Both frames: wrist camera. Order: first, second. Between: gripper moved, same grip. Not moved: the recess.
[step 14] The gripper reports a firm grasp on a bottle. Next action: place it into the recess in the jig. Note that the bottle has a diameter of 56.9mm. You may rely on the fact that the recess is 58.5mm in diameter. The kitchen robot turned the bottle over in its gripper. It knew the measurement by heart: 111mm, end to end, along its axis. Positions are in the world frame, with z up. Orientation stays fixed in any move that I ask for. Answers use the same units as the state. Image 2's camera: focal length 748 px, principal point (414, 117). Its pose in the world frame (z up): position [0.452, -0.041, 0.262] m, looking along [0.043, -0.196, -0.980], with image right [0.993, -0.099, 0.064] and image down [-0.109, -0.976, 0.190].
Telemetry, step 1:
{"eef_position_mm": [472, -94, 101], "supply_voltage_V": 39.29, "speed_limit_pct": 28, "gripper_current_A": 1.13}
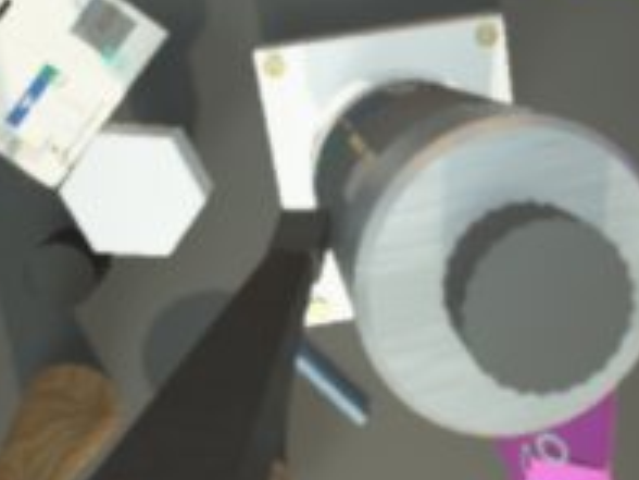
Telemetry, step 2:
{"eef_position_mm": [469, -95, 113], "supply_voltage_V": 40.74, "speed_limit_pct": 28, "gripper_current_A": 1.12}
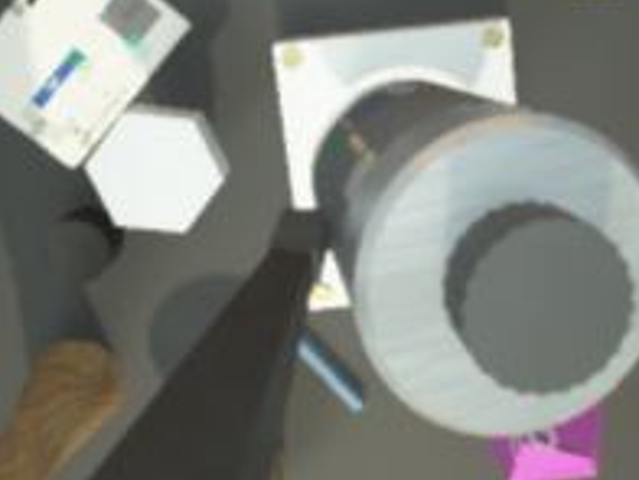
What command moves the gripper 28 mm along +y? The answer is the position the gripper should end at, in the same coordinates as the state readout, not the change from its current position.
[469, -67, 113]

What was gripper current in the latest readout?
1.12 A

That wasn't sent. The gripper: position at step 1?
[472, -94, 101]

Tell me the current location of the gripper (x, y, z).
[469, -95, 113]
